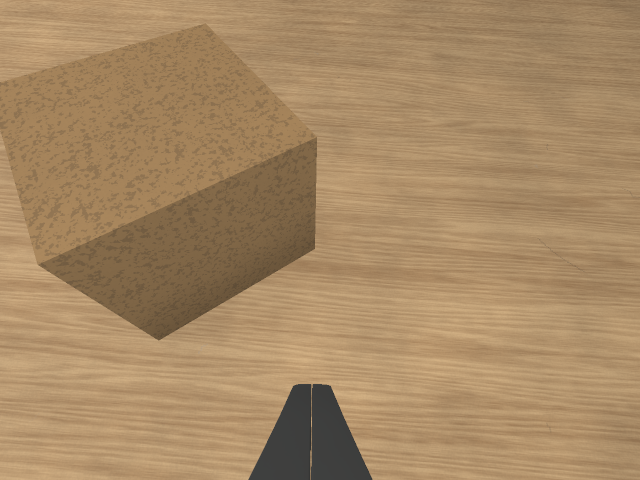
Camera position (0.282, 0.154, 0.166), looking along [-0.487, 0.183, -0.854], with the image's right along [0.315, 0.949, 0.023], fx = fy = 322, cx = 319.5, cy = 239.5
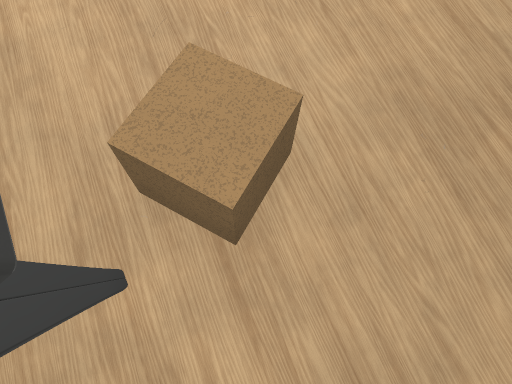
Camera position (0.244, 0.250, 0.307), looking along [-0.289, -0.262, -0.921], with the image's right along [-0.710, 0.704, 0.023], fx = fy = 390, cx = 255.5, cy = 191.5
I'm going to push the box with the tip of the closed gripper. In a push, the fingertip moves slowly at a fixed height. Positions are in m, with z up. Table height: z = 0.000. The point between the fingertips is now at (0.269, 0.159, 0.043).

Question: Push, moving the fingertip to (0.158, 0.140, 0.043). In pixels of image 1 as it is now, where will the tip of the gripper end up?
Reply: (209, 174)

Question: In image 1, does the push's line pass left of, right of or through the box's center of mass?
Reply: Right of it

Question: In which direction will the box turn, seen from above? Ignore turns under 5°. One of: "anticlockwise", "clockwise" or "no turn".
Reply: anticlockwise

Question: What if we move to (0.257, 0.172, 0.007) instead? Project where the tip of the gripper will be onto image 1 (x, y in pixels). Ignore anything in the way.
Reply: (331, 363)

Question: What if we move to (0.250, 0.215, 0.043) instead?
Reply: (428, 293)
